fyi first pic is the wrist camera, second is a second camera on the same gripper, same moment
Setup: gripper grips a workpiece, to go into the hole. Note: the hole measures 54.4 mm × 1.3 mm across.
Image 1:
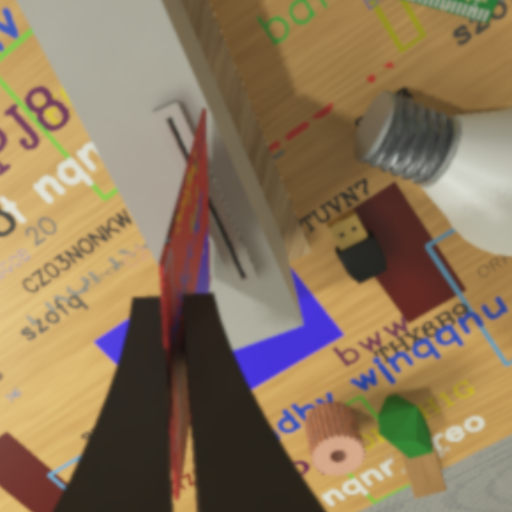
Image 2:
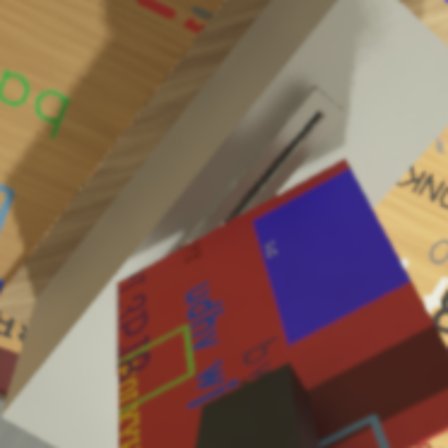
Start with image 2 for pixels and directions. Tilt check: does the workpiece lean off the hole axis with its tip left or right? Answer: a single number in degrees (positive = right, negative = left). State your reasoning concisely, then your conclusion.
Tip at [230, 222]
50 mm back along its center line: [262, 355]
If it were straight, that would be at [244, 338]
The difference has a component of 15.5 px right
At about 6.22 px/mm, that's 15.5 / 6.22 = 2.5 mm
Its tail end leans asin(2.5 / 50) = 3° that way, so its tip points left
Answer: -3
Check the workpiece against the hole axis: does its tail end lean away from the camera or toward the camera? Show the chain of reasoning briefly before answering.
If it were straight, the workpiece would be seen about 22° from end-on
It's seen about 26° from end-on
Its tail end leans 26 - 22 = 4° away from the camera, so its tip points toward the camera
Answer: away
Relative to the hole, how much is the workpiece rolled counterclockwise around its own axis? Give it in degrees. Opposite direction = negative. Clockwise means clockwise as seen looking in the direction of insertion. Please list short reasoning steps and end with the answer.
Across its tip, its midline runs from [123, 280] to [340, 162]
Matched to the hole, that would run from [155, 310] to [311, 127]
So it's rolled about 22° clockwise
Answer: -22
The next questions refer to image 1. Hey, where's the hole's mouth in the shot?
[209, 203]
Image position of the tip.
[207, 199]
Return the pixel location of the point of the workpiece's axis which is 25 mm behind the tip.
[199, 239]
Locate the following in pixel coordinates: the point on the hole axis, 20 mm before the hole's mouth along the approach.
[209, 233]
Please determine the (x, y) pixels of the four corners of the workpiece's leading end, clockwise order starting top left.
[202, 112], [206, 112], [210, 276], [207, 276]
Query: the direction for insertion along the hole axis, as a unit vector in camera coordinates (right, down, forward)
[-0.01, -0.47, 0.88]
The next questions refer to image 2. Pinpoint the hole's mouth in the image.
[234, 215]
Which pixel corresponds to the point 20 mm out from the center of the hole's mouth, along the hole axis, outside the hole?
[239, 255]
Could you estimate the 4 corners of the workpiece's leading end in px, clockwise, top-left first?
[122, 279], [339, 160], [341, 164], [124, 282]
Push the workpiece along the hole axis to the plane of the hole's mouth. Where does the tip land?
[230, 221]
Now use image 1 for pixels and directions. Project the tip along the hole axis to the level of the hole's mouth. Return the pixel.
[207, 198]
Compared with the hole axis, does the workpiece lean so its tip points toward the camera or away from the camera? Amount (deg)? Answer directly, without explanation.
1 degree toward
